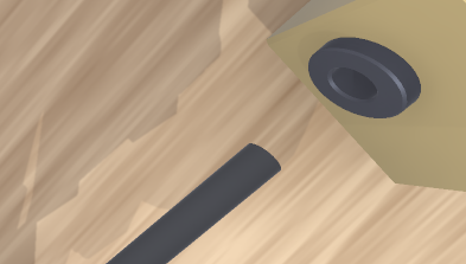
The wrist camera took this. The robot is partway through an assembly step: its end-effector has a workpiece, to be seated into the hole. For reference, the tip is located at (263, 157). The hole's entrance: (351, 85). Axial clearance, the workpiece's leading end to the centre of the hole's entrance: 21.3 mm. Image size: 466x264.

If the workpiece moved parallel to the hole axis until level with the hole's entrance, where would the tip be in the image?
(349, 86)
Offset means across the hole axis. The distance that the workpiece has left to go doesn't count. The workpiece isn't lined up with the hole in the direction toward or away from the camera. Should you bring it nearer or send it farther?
Nearer
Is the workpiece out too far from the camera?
Yes
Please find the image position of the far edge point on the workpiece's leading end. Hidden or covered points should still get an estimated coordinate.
(258, 161)
